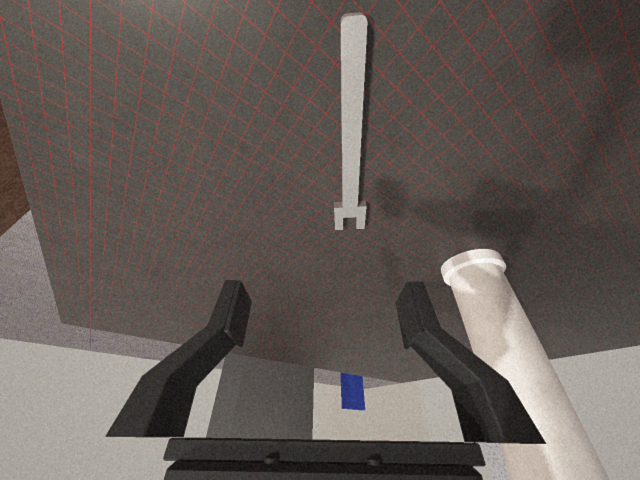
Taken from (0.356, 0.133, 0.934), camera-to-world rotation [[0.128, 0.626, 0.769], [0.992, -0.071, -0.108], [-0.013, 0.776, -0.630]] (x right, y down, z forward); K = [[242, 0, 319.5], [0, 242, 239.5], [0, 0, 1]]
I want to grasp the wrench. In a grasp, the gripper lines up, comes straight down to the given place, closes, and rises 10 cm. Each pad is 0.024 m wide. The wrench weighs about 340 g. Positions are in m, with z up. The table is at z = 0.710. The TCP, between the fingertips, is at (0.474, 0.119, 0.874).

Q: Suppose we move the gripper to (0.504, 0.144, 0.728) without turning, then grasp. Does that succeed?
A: No

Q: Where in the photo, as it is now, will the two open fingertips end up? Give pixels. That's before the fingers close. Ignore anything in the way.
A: (311, 172) and (393, 172)

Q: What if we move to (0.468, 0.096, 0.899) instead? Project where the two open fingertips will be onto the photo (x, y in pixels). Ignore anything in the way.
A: (184, 337) and (361, 339)

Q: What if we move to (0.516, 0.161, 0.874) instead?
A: (331, 318) and (457, 319)

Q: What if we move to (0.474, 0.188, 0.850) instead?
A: (371, 247) and (516, 248)

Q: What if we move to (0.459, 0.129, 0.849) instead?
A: (264, 237) and (414, 238)
